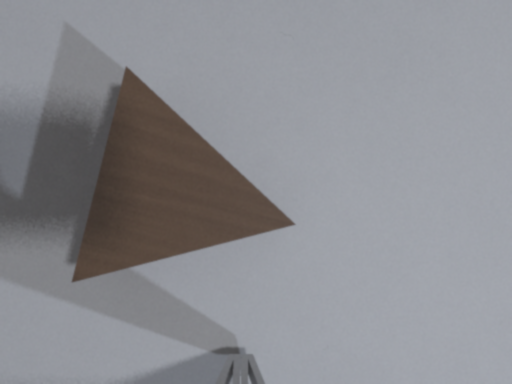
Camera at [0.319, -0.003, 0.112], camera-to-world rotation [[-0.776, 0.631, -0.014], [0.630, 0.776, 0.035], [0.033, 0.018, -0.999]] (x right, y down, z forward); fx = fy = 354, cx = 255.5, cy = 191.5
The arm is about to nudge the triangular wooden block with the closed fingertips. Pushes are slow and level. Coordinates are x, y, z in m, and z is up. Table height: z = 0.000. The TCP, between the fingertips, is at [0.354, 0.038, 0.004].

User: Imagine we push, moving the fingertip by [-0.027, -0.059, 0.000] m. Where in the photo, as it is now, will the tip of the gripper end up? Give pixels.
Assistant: [186, 156]

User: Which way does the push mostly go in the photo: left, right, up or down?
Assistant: up

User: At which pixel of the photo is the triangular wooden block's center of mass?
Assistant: [173, 190]

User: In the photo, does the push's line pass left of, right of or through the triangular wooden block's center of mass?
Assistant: Right of it

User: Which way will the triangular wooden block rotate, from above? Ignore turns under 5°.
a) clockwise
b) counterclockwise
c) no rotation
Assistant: b
